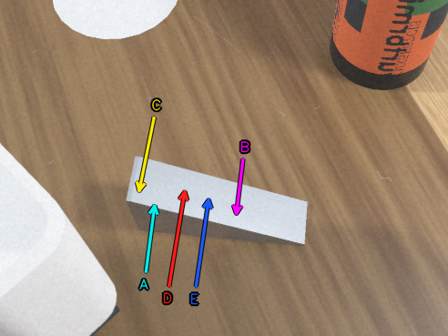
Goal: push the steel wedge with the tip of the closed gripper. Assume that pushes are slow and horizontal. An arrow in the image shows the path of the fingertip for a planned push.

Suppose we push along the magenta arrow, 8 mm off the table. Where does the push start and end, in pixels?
From [243, 159] to [236, 213]

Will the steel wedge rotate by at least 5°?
Yes.
